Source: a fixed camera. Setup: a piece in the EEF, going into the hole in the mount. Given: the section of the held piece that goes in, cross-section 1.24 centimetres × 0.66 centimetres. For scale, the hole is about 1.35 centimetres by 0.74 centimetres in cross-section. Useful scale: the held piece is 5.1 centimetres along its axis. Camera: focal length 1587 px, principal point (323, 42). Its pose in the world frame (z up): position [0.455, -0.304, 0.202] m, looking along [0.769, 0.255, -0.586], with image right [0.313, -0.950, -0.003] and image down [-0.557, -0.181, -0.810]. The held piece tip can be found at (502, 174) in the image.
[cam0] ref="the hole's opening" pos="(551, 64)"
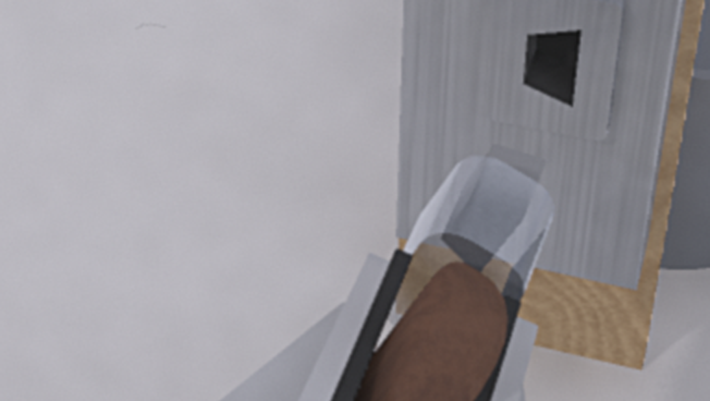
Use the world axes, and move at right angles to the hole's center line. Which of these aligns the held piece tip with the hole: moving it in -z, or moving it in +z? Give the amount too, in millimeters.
+z, 1 mm
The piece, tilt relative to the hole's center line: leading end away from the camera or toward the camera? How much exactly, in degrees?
Toward, 2°
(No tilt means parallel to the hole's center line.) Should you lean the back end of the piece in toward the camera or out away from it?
toward
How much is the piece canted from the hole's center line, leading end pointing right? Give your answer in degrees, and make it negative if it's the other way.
2
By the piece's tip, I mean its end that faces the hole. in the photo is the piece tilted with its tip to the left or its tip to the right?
right
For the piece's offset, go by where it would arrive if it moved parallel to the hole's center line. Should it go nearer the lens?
Yes
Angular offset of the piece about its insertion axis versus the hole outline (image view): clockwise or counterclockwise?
clockwise
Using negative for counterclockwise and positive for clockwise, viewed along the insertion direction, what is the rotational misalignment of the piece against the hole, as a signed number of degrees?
+24°
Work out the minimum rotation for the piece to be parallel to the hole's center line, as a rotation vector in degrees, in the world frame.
[0, 1, 2]
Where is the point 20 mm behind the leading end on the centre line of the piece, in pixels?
(457, 279)
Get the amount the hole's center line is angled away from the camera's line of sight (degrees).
37°
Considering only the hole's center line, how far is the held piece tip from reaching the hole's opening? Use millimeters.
23 mm
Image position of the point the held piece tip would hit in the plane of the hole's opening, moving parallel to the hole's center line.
(540, 70)
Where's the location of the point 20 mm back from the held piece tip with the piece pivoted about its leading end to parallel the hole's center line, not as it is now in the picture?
(464, 278)
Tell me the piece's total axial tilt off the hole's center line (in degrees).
3°
